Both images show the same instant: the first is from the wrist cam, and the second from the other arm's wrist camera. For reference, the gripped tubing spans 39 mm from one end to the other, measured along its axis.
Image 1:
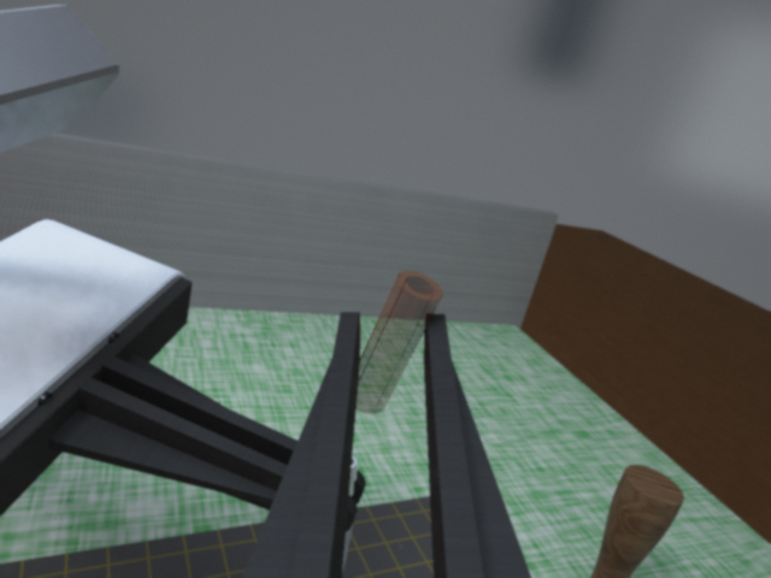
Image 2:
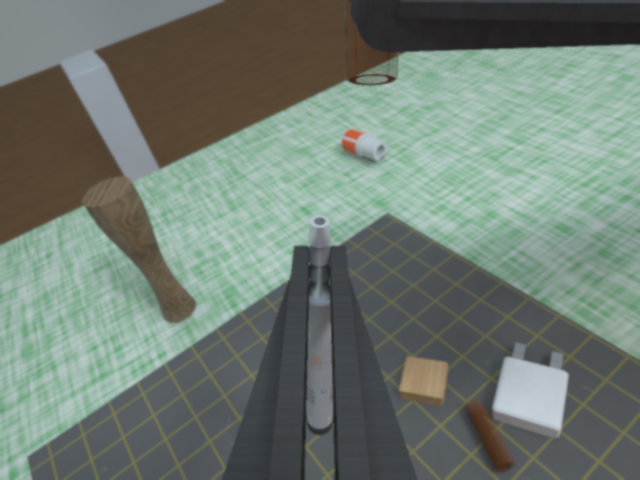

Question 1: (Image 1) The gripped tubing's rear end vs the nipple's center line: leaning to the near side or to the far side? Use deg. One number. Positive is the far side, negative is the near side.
1

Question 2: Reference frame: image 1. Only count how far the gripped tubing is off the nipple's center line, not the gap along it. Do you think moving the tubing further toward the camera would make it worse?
Yes

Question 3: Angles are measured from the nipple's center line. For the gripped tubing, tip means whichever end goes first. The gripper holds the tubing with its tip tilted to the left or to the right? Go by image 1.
The tip is tilted to the left.

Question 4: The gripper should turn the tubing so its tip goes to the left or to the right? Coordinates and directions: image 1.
So the tip goes to the right.
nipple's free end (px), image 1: (349, 461)
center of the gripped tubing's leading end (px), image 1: (365, 398)
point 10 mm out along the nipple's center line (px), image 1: (352, 440)
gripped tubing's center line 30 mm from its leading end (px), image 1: (406, 313)
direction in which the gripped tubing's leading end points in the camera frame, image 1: [-0.35, 0.79, 0.49]
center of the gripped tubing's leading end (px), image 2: (372, 79)
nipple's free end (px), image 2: (319, 221)
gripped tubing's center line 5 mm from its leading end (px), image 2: (372, 56)
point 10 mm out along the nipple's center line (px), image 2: (319, 192)
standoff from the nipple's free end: 39.9 mm
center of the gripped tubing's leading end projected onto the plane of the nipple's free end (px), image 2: (361, 214)
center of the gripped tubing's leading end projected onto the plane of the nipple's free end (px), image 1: (347, 493)

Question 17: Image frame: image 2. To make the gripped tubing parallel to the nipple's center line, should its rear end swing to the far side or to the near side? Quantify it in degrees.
near side, 11°

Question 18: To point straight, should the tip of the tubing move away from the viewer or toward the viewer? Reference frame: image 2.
away

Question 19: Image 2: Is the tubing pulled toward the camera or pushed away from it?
pushed
